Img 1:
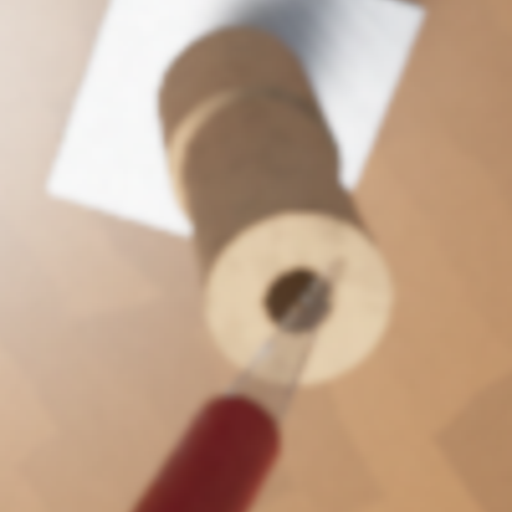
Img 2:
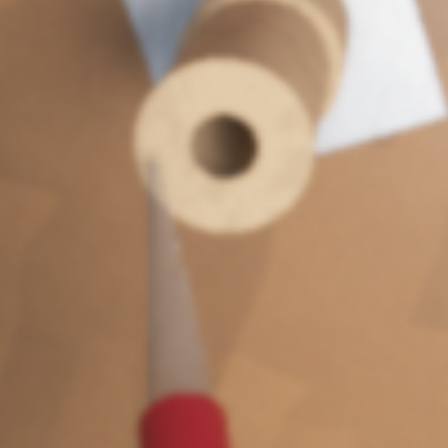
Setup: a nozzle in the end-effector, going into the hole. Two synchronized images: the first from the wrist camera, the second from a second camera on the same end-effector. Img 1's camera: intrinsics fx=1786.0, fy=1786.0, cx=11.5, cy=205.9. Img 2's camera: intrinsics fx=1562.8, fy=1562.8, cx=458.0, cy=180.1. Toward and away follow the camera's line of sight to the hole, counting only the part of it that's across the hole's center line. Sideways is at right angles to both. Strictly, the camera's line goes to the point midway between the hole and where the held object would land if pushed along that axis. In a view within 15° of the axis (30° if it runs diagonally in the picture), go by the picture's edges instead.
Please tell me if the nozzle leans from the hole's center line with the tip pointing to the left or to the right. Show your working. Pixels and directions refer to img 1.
Tip at (341, 261)
50 mm back along its center line: (235, 437)
If it were straight, that would be at (422, 458)
The difference has a component of 167.9 px to the left
At about 10.6 px/mm, that's 167.9 / 10.6 = 15.8 mm
Its back end leans asin(15.8 / 50) = 18° that way, so its tip points to the right
Answer: right
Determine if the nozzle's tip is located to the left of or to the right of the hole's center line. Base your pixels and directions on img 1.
right
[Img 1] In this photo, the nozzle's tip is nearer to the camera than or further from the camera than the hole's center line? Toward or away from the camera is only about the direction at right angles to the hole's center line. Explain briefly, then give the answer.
Img 1: tip at (341, 261), hole at (298, 300)
Img 2: tip at (154, 163), hole at (224, 147)
Let g be the gap along the axis, d the offset away from img 1's camera, and s the offset to the right in img 1
s ≈ 6.5 mm
In img 1 it looks -2.9 mm out along the axis: 0.41 g + 0.91 d - 0.03 s = -2.9
In img 2 it looks 5.4 mm out along the axis: 0.28 g - 0.95 d - 0.15 s = 5.4
Solving: g = 5.0 mm, d = -5.2 mm
Answer: nearer
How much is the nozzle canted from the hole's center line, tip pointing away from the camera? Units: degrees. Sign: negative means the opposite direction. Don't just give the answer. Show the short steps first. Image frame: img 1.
Tip at (341, 261)
50 mm back along its center line: (235, 437)
If it were straight, that would be at (422, 458)
The difference has a component of 64.7 px nearer to the camera
At about 9.38 px/mm, that's 64.7 / 9.38 = 6.9 mm
Its back end leans asin(6.9 / 50) = 8° that way, so its tip points further from the camera
Answer: +8
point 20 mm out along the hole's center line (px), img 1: (321, 369)
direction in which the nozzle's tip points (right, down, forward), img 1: [0.36, -0.31, 0.88]
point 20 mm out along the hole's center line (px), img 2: (205, 190)
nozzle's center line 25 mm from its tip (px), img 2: (167, 280)
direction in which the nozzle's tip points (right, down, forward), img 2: [-0.22, -0.54, 0.82]
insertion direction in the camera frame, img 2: [-0.03, -0.28, 0.96]
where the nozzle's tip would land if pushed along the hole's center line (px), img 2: (160, 153)
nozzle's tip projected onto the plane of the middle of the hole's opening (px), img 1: (335, 246)
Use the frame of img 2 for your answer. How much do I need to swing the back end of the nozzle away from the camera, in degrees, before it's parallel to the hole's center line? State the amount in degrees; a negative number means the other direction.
-10
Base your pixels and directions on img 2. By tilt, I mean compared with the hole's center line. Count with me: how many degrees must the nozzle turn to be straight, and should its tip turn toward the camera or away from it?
10 degrees, away from the camera.
